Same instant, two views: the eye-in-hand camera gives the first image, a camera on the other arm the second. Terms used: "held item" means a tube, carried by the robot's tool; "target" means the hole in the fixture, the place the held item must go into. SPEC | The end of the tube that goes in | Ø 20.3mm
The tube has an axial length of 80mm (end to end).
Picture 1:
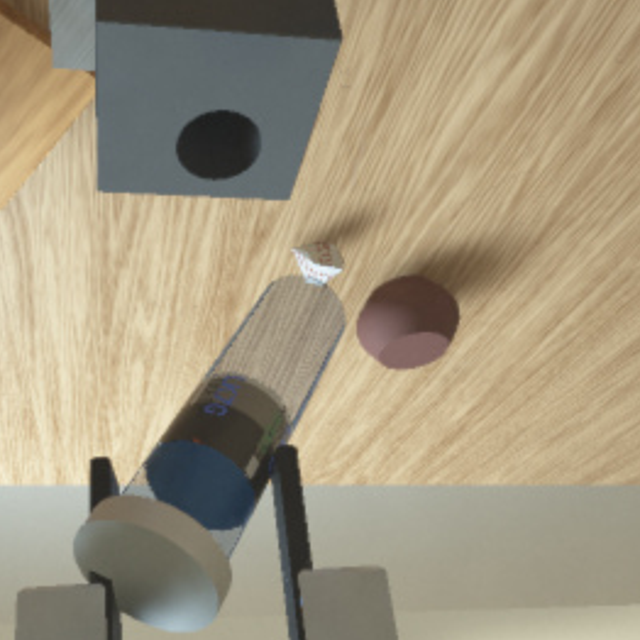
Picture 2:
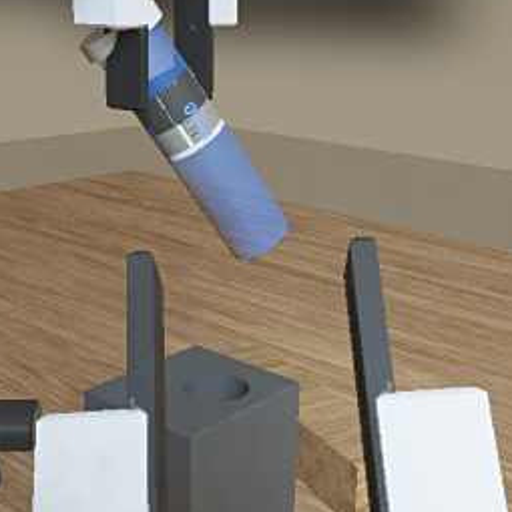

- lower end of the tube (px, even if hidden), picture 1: [302, 313]
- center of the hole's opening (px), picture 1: [218, 147]
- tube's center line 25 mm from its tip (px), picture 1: [266, 374]
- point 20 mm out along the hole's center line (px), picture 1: [225, 210]
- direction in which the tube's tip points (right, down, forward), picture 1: [0.40, -0.63, 0.67]
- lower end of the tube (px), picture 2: [262, 241]
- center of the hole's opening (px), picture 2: [216, 387]
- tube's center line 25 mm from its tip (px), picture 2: [220, 179]
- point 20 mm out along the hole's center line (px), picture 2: [217, 328]
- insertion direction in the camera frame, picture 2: [-0.03, 0.96, 0.28]
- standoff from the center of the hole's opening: 46.0 mm
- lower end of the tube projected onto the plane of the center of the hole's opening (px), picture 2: [258, 375]
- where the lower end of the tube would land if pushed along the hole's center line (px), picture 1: [280, 162]
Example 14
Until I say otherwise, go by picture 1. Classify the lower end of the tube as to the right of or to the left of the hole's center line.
right
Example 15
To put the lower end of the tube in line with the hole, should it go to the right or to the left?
left
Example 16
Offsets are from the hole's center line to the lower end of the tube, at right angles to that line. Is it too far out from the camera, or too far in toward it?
Too far out from the camera, 8.3 mm.
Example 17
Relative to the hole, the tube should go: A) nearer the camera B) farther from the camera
A
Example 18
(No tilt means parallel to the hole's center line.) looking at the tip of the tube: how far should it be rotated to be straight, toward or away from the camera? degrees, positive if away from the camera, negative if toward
-27°
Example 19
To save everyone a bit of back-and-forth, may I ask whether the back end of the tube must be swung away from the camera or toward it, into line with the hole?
Away
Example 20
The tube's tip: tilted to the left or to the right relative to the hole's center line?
right
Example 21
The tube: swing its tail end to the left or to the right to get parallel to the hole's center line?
right
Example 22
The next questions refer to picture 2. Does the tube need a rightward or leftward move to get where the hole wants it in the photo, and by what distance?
Leftward, 13.4 mm
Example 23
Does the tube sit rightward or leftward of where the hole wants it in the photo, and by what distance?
Rightward, 13.4 mm
